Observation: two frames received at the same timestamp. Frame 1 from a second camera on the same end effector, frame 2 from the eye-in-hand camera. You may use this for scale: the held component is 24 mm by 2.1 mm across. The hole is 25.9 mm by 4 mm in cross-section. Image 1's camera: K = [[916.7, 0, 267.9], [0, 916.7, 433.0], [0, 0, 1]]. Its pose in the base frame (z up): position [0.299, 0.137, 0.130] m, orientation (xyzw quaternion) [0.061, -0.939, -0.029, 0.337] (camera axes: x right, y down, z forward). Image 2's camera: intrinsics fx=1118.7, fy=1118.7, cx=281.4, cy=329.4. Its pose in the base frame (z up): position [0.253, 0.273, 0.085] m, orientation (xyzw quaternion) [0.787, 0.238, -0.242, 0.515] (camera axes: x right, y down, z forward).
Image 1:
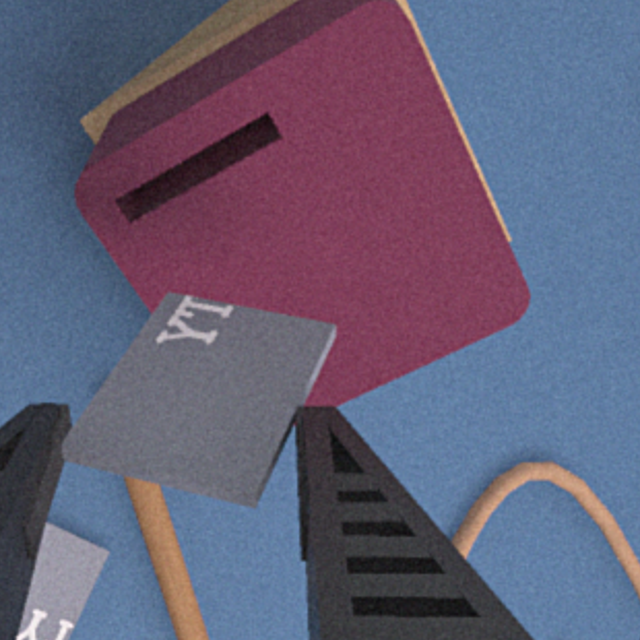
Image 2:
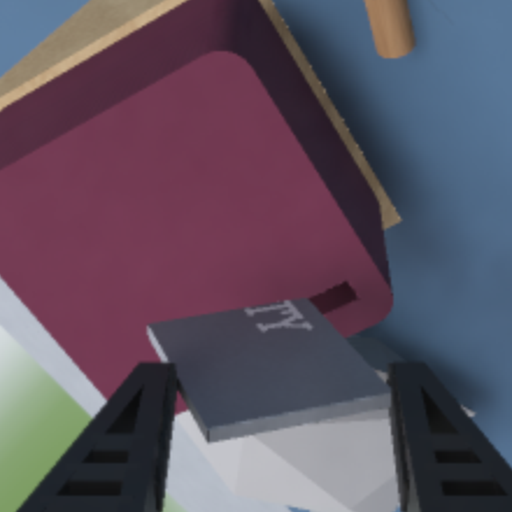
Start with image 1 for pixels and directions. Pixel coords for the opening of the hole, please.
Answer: (196, 170)

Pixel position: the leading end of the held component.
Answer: (250, 313)

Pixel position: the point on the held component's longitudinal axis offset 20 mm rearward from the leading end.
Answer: (194, 409)

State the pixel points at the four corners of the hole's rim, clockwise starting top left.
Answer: (113, 201), (267, 112), (281, 137), (129, 223)

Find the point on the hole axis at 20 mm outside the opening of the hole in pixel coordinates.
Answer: (185, 222)

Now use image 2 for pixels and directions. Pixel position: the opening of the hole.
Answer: (283, 322)

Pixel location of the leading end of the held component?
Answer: (228, 316)

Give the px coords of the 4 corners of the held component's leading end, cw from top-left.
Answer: (147, 323), (305, 296), (306, 309), (148, 336)

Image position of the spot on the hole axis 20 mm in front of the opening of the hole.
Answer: (284, 399)

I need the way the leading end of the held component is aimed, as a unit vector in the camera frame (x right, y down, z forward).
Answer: [-0.32, -0.39, 0.86]

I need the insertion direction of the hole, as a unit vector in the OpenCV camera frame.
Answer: [0.00, -0.58, 0.81]

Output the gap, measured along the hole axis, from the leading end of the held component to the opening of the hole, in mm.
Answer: 18

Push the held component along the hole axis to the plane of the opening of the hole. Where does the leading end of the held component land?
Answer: (232, 252)

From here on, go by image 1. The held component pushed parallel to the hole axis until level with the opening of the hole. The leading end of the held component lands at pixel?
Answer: (252, 259)

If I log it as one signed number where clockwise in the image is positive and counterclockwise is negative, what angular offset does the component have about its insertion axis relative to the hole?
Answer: 30.0°

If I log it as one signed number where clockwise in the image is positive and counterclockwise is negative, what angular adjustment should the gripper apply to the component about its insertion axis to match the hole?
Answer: -30.0°

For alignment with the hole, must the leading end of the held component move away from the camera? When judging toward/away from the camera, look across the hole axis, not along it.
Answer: No

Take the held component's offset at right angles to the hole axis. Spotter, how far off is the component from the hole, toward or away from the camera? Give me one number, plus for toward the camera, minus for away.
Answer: -13 mm

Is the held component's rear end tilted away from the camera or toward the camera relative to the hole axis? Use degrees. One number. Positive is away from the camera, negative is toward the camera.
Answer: 13.1

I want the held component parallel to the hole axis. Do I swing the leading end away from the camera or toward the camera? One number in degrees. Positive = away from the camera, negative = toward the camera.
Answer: 13.1

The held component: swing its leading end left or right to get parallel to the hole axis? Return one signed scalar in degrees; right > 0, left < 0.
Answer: -17.5

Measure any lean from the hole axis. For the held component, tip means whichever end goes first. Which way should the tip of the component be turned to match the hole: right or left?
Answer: Left

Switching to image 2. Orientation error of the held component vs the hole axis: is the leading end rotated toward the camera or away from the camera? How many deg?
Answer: 11.6° away

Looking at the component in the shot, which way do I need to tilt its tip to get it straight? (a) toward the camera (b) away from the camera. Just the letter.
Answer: a
